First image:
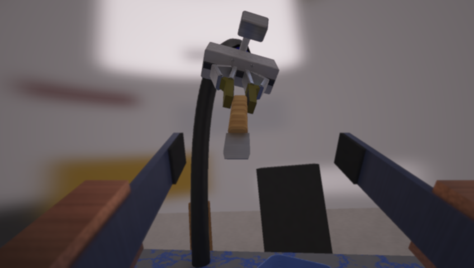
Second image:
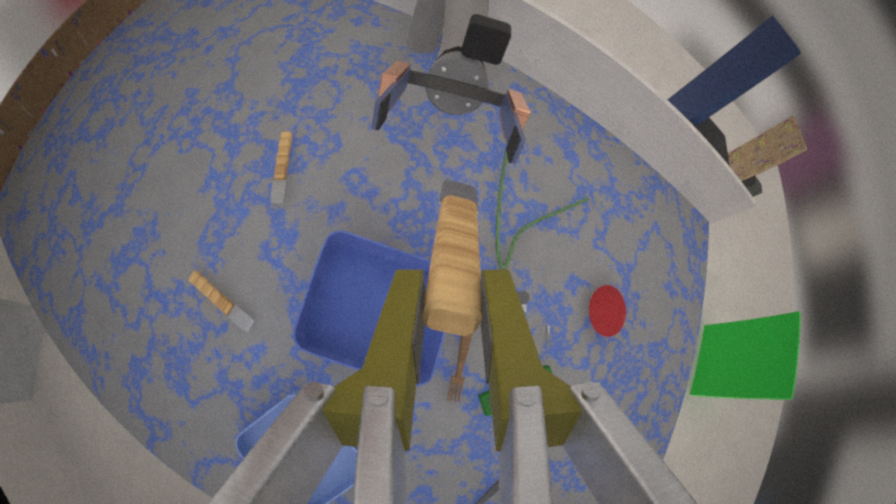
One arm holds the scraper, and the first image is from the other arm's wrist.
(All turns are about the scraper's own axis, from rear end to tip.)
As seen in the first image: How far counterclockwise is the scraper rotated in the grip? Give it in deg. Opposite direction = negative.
+15.6
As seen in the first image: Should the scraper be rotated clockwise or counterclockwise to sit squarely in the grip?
Clockwise
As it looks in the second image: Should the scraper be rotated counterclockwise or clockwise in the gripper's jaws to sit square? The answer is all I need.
Counterclockwise
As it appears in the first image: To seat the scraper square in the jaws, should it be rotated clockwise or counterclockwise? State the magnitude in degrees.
Clockwise, 15.6 degrees
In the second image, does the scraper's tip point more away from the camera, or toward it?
Away
